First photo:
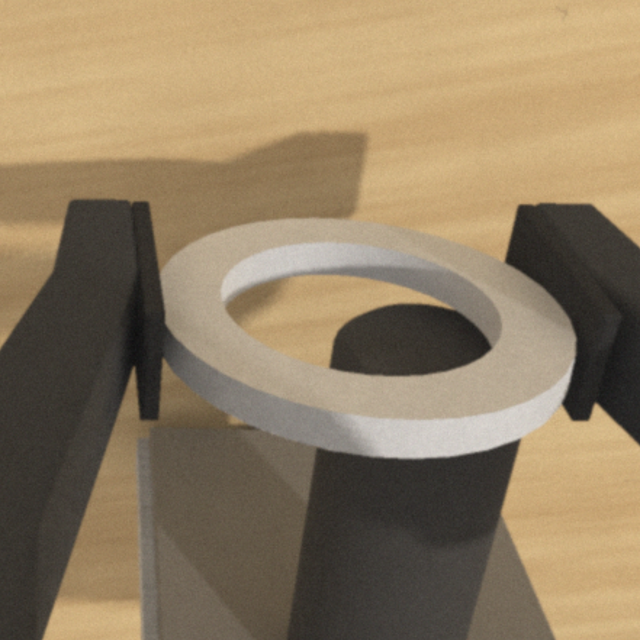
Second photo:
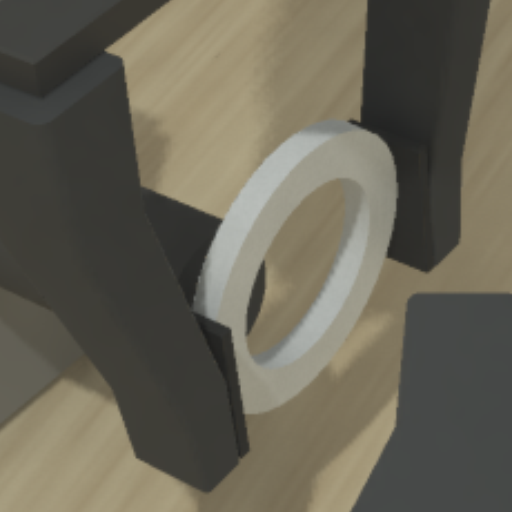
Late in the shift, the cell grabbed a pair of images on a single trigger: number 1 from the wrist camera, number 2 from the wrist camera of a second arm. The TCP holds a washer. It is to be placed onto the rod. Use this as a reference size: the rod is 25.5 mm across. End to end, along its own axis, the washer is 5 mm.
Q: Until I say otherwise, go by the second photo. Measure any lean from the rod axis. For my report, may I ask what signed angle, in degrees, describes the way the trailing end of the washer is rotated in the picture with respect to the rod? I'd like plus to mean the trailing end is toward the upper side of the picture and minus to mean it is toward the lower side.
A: -3°
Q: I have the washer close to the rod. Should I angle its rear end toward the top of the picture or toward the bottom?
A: Top
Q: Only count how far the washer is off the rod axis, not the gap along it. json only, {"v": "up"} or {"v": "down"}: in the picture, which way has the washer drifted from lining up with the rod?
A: {"v": "up"}
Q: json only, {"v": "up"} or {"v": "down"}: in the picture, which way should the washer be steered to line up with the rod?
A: {"v": "down"}
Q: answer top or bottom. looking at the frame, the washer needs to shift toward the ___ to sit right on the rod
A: bottom
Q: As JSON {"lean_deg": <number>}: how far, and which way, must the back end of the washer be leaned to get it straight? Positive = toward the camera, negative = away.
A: {"lean_deg": 4}
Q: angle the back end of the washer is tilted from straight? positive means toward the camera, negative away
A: -4°
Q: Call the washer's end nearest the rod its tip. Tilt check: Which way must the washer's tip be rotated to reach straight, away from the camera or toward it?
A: The tip must be rotated 4° away from the camera.
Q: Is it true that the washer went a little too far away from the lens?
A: Yes
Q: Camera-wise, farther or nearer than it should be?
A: Farther
